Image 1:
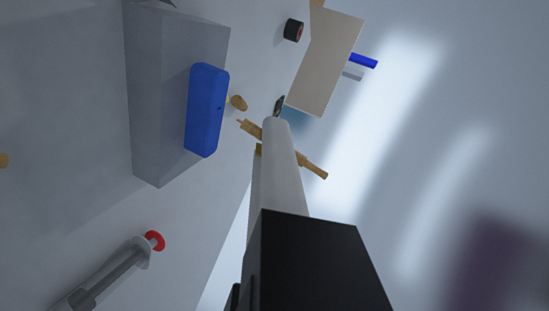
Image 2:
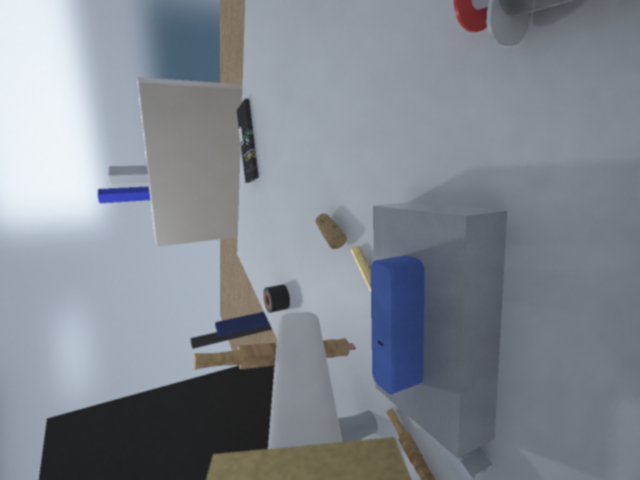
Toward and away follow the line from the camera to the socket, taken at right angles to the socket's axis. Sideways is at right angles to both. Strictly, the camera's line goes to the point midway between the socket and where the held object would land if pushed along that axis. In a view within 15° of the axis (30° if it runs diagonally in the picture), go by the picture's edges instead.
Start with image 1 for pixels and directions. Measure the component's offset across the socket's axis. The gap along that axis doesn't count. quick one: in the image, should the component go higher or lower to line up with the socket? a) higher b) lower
a
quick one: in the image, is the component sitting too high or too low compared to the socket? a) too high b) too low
b
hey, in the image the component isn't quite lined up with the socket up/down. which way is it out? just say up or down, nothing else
down
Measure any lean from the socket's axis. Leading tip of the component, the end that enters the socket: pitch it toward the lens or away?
Away
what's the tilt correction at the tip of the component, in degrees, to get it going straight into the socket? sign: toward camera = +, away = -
-5°
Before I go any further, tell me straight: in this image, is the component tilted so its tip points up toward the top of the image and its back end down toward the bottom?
Yes
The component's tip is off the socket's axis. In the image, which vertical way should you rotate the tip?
Down
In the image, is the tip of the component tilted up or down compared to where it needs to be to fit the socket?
up
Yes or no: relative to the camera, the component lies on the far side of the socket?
Yes
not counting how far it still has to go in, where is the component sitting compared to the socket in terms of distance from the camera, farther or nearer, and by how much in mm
farther, 1.4 mm
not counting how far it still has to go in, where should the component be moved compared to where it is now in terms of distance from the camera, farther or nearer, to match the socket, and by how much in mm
nearer, 1.4 mm
